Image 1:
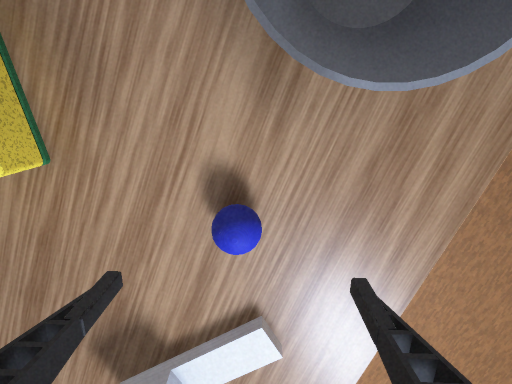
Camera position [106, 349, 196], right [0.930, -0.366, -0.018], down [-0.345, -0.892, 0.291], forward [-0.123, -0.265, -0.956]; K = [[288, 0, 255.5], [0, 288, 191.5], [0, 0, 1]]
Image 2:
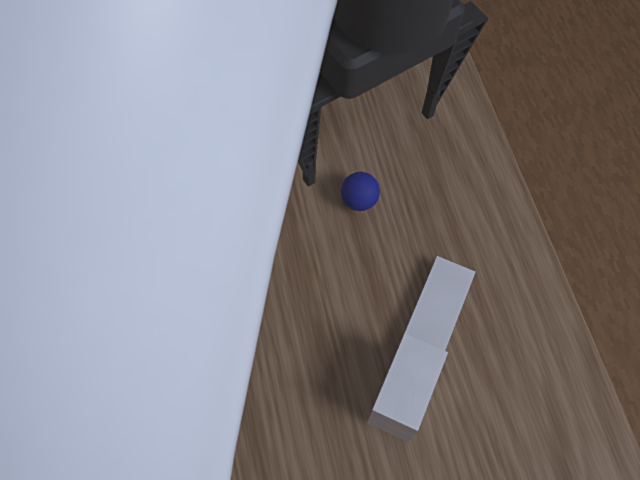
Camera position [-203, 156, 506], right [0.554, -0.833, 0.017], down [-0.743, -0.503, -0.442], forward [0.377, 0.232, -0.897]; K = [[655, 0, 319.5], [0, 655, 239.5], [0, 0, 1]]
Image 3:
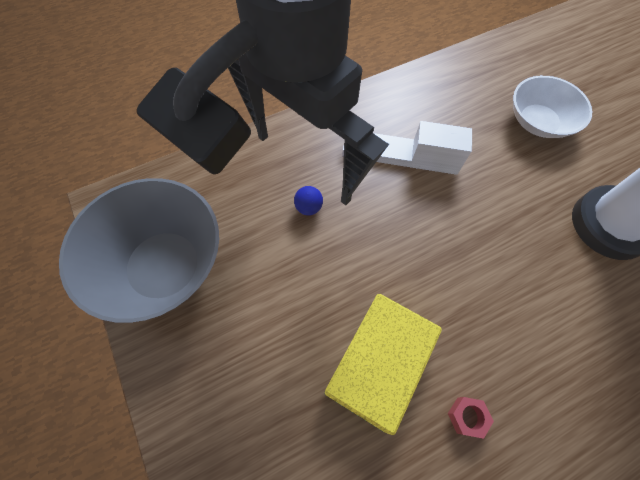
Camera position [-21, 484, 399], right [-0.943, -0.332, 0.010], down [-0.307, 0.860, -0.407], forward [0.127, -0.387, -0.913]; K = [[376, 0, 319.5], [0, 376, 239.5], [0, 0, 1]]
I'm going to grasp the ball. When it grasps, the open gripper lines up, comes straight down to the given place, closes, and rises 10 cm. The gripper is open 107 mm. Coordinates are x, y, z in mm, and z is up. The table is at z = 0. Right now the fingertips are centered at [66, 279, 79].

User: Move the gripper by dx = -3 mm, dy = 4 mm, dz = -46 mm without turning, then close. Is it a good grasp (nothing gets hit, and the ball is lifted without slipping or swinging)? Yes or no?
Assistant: No

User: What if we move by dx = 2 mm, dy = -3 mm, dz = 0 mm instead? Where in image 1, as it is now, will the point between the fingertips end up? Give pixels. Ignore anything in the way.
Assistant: [242, 285]
